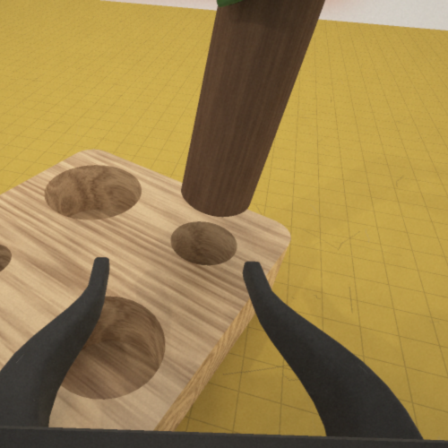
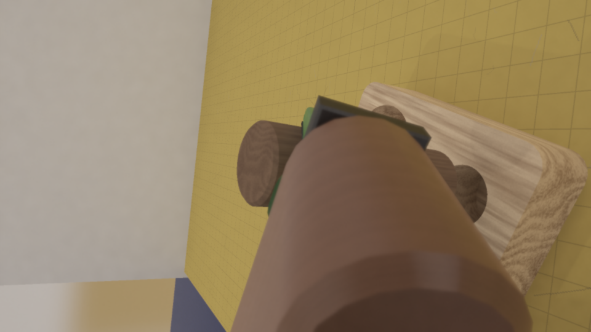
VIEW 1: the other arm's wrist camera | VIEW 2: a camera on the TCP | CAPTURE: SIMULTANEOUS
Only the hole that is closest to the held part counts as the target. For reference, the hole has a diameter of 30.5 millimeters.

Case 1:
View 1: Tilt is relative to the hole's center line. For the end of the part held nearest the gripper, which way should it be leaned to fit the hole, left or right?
left
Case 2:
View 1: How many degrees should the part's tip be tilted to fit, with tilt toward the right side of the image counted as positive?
5°
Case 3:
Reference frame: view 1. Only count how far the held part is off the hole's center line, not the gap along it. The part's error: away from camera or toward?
Away from the camera.
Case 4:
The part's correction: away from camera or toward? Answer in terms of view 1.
Toward the camera.
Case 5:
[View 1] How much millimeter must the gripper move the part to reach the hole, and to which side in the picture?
1.4 mm to the left
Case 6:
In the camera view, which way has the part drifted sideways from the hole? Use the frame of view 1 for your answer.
To the right
